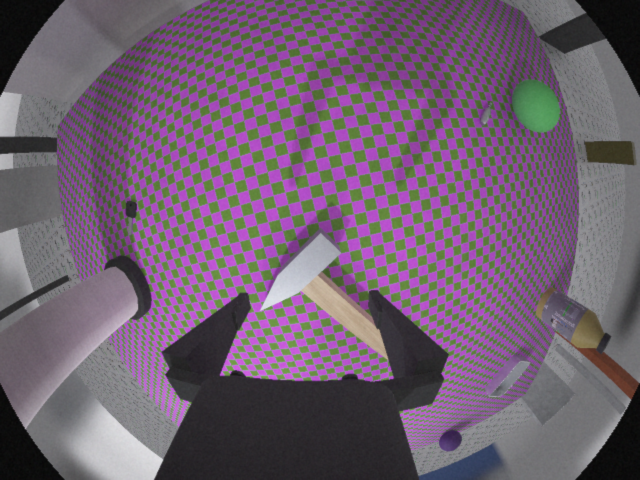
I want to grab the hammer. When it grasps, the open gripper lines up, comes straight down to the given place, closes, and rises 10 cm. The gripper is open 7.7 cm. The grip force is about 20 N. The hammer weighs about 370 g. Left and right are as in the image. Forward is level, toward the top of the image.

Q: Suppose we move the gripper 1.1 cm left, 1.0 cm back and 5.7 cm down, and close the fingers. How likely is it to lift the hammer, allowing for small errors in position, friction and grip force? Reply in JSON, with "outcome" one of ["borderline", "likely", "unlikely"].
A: {"outcome": "borderline"}
